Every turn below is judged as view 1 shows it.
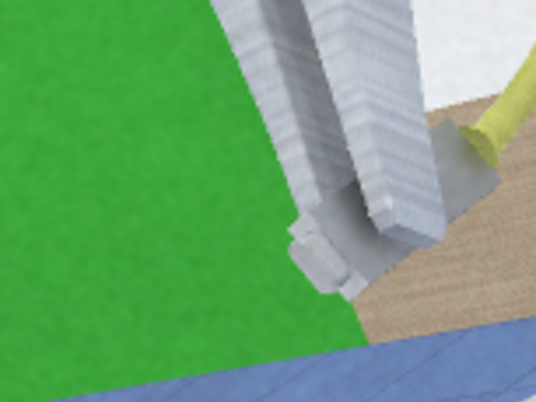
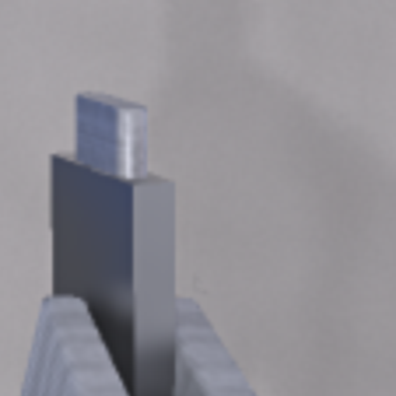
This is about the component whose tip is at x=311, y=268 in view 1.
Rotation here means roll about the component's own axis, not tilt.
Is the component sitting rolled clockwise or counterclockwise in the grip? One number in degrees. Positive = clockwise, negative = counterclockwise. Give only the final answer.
-13
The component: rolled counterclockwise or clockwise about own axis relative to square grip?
counterclockwise
